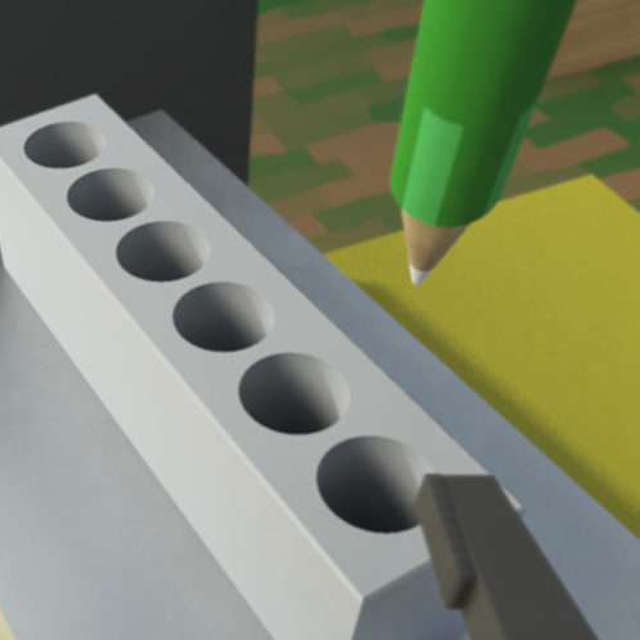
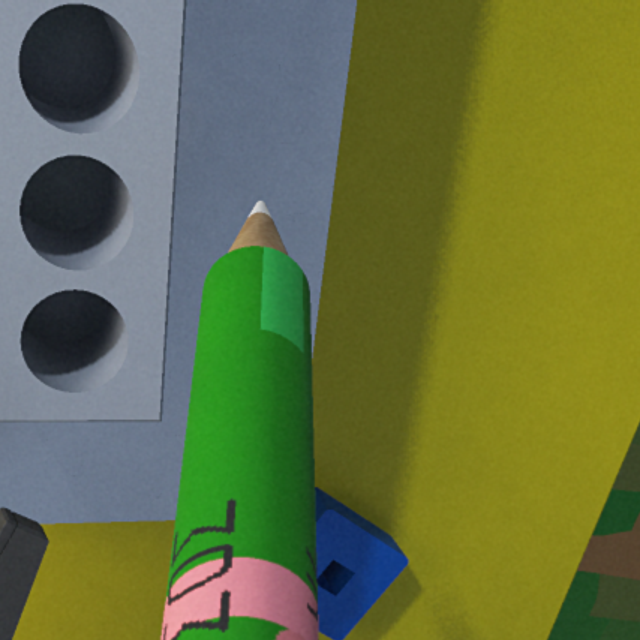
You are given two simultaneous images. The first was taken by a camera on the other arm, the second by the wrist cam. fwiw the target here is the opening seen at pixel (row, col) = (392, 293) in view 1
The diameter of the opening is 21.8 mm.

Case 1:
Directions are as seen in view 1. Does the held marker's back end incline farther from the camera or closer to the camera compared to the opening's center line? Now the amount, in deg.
19.5° closer
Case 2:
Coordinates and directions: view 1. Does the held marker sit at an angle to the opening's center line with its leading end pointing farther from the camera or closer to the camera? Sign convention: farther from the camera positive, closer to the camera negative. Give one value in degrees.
19.5
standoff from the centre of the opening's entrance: 9.0 mm
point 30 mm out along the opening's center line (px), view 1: [308, 279]
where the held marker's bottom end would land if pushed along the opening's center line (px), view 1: [409, 312]
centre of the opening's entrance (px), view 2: [77, 214]
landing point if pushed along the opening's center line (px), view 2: [249, 195]
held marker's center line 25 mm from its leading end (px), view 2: [257, 267]
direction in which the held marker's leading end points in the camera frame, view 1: [0.15, 0.38, 0.91]
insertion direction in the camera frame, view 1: [0.06, 0.66, 0.75]
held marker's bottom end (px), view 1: [417, 281]
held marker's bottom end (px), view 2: [260, 205]
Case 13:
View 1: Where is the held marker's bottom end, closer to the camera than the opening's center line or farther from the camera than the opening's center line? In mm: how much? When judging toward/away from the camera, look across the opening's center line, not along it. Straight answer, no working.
28.1 mm farther
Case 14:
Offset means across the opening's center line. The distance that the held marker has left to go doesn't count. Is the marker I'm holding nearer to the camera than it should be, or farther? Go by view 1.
It's farther than it should be.
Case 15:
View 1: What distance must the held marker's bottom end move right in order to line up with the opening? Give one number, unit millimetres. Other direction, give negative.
-19.7
